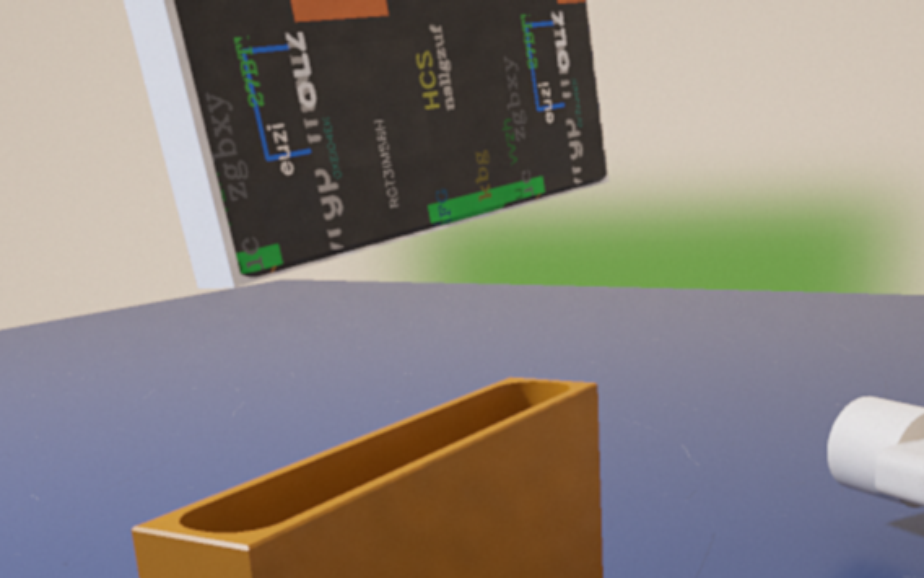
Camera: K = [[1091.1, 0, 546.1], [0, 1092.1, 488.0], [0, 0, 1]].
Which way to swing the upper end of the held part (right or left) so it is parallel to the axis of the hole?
Right
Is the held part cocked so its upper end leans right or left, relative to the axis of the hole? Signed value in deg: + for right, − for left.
-6.3
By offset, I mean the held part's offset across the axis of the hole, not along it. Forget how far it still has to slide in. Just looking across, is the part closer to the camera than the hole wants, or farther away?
farther away
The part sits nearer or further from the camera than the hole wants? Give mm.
Further, 8.5 mm.
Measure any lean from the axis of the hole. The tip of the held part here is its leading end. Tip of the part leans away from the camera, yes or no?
Yes
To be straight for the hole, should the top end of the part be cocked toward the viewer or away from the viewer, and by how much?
Away from the viewer, 2.1°
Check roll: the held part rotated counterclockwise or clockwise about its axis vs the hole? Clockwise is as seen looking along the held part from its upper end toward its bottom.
Clockwise
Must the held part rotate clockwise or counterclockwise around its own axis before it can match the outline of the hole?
Counterclockwise
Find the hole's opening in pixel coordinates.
[412, 440]
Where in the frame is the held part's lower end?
[439, 225]
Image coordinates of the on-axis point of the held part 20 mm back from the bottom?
[416, 95]
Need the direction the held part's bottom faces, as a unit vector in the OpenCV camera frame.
[0.15, 0.93, 0.34]
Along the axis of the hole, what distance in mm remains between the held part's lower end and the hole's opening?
33.2 mm
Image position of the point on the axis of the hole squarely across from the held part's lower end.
[395, 231]
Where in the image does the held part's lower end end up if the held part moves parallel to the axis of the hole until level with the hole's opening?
[453, 424]
